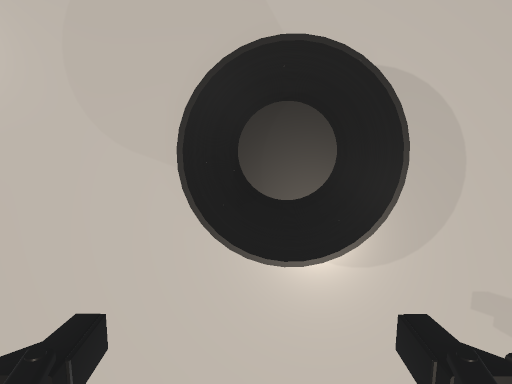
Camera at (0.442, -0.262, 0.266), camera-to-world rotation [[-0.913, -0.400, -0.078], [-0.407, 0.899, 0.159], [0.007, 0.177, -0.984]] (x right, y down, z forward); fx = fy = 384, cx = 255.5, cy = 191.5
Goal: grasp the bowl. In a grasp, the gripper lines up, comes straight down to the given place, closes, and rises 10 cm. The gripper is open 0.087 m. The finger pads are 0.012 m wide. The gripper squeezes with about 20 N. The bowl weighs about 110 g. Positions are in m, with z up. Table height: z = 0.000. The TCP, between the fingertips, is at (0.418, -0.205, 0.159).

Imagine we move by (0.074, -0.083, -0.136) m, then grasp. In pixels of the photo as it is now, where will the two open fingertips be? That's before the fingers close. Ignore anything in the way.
(123, 46) and (268, 47)

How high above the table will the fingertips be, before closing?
0.024 m

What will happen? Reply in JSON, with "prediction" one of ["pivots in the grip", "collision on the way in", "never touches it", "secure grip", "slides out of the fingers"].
{"prediction": "collision on the way in"}
